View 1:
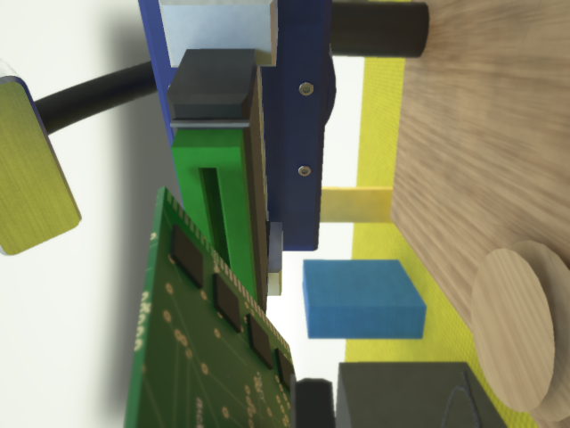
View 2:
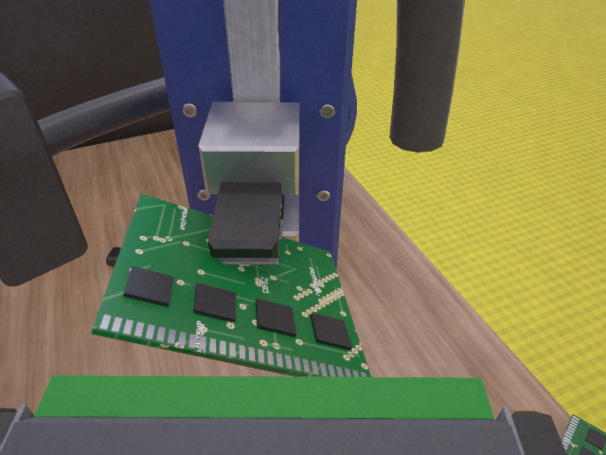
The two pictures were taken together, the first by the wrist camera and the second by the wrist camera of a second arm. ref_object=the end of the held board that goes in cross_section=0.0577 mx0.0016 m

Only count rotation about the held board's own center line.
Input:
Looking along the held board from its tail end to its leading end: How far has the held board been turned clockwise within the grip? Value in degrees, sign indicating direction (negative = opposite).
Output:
-25
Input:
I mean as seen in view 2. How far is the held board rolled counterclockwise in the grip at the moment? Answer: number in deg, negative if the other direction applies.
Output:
-25
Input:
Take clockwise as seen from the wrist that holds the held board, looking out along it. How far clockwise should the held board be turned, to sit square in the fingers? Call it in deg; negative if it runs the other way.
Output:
25
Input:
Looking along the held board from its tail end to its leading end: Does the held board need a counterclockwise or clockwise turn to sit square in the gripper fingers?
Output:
Clockwise
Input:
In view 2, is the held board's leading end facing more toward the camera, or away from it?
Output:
Toward
